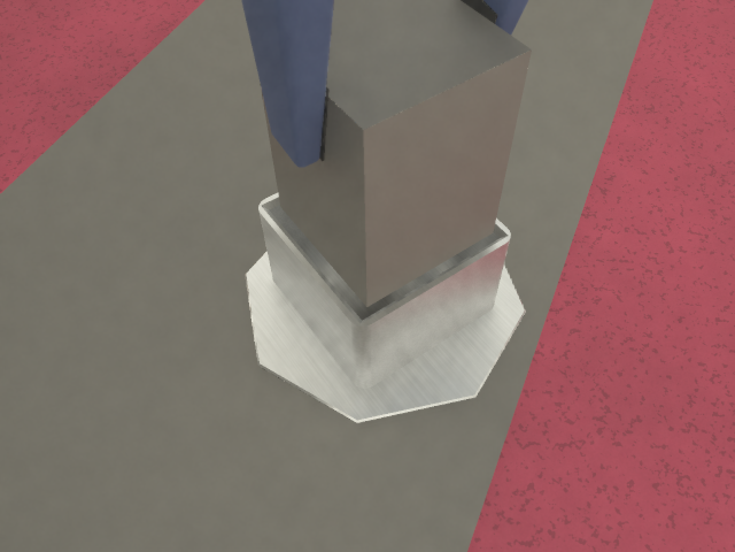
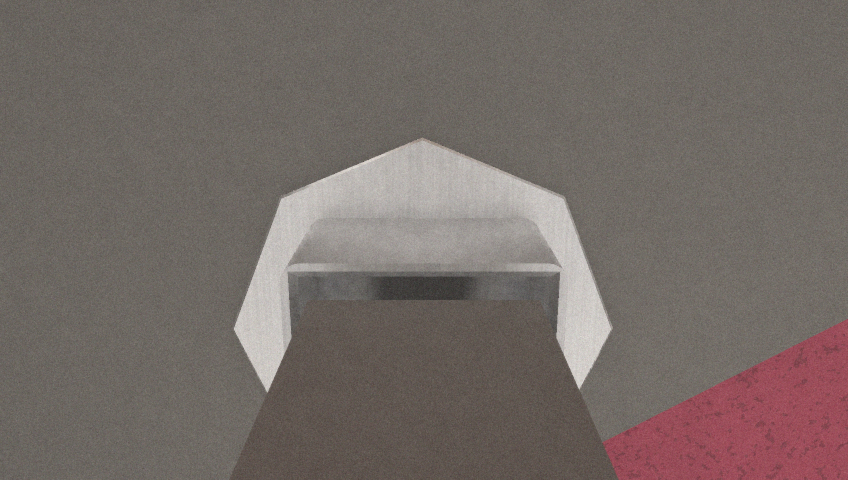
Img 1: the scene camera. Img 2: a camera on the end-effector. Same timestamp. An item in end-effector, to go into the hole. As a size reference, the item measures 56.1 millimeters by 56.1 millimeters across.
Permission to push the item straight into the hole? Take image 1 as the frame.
Yes. It's lined up and straight, so slide it straight in.
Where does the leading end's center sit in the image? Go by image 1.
x=385, y=219
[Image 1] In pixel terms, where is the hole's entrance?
x=382, y=220
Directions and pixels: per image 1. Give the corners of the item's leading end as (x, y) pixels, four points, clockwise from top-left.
x=280, y=207, x=400, y=147, x=493, y=232, x=367, y=307
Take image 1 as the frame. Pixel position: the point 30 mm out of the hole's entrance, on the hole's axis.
x=383, y=160
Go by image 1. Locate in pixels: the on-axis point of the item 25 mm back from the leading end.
x=385, y=170
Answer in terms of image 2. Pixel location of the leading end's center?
x=423, y=403
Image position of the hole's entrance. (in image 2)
x=423, y=394
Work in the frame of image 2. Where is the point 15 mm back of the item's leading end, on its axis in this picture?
x=423, y=435
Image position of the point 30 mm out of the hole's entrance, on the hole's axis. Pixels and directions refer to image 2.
x=423, y=463
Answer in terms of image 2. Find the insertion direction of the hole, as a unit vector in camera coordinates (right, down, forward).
[0.00, -0.28, 0.96]
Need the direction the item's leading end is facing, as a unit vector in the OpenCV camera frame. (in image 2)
[0.00, -0.28, 0.96]
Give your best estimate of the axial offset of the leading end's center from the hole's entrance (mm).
1.7
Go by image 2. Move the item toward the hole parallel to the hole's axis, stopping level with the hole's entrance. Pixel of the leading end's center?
x=423, y=399
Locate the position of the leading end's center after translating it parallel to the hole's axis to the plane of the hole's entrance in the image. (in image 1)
x=385, y=222
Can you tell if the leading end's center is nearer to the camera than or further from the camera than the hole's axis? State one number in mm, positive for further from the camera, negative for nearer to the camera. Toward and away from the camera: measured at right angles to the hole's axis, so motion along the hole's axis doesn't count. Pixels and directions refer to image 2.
1.7
